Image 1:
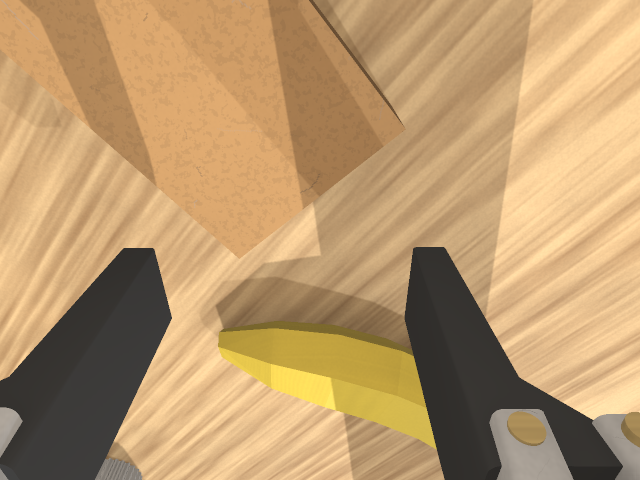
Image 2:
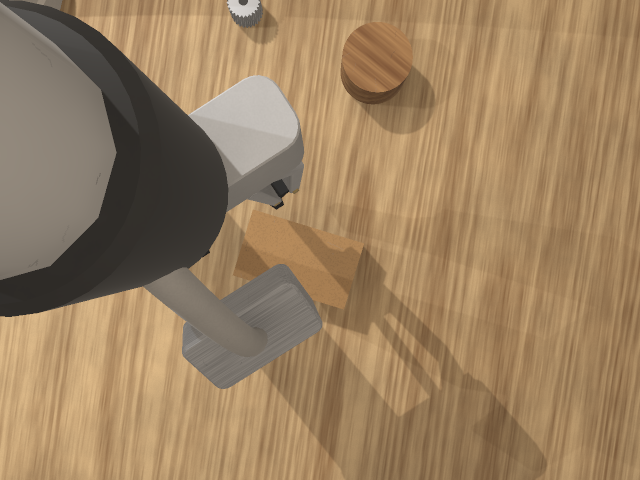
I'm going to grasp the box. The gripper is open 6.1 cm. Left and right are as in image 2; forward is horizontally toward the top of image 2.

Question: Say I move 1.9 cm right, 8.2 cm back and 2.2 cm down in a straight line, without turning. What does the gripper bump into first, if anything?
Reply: The box
